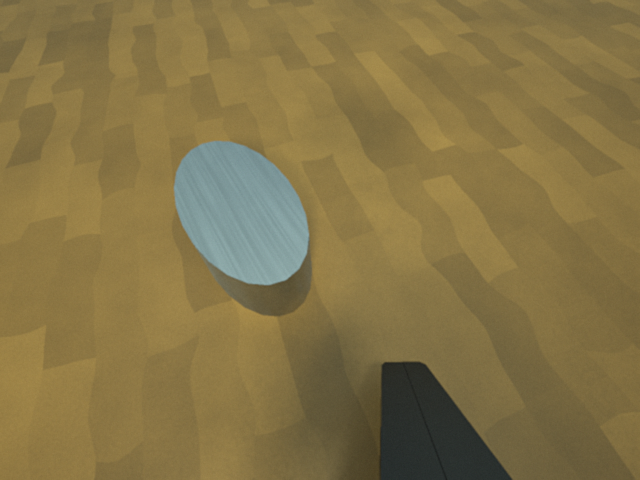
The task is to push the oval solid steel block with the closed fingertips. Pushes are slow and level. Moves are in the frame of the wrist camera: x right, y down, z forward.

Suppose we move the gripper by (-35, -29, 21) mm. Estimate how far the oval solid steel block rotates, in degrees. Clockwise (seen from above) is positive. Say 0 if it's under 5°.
0

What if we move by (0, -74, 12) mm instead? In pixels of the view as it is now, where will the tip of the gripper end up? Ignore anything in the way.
(393, 138)

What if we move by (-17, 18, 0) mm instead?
(348, 425)

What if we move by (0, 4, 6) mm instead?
(397, 370)

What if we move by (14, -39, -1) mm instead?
(447, 240)
